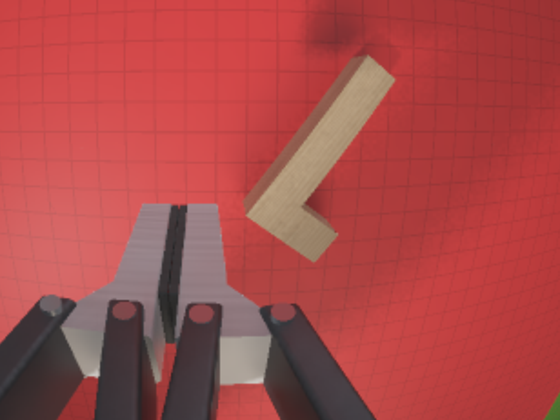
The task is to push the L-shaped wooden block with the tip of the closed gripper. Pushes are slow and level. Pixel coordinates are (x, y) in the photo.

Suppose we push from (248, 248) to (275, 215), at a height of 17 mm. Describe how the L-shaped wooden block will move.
It slides along with almost no turn.
